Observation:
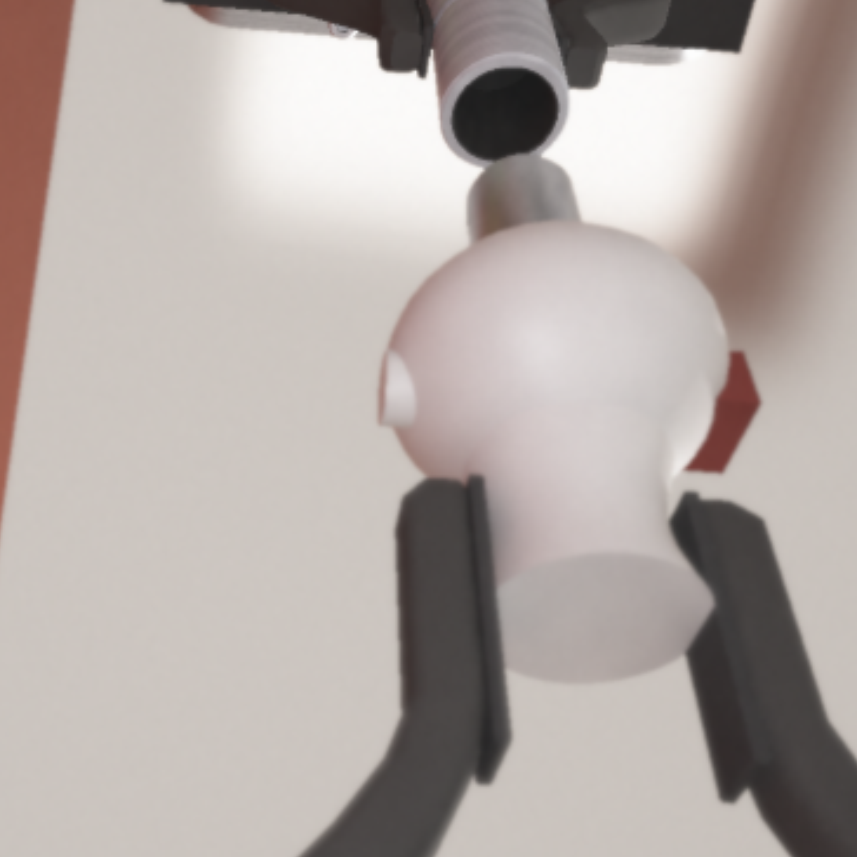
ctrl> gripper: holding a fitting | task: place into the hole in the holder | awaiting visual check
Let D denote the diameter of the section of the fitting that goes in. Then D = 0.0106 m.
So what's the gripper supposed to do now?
It's lined up and straight, so guide it straight in.
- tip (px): x=519, y=198
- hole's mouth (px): x=504, y=115
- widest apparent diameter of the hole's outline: 105 px
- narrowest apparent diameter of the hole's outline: 88 px
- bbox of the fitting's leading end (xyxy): [467, 153, 571, 240]
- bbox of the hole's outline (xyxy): [453, 68, 555, 159]
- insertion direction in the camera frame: [0.05, -0.74, 0.67]
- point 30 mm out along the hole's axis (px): x=535, y=295
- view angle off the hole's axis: 32°
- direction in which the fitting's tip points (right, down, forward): [0.05, -0.74, 0.67]
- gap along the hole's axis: 1.52 cm
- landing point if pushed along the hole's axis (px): x=504, y=115
